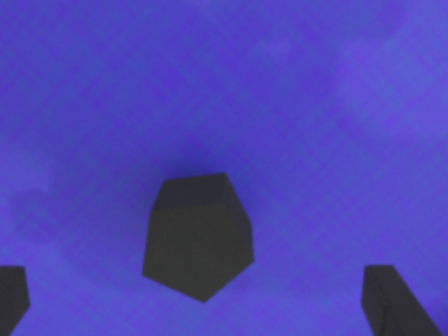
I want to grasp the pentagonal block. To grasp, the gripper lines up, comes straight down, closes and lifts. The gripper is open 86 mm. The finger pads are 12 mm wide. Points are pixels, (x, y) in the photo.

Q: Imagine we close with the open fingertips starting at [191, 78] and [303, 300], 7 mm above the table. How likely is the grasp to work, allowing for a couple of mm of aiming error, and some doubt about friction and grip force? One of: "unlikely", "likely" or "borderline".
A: borderline
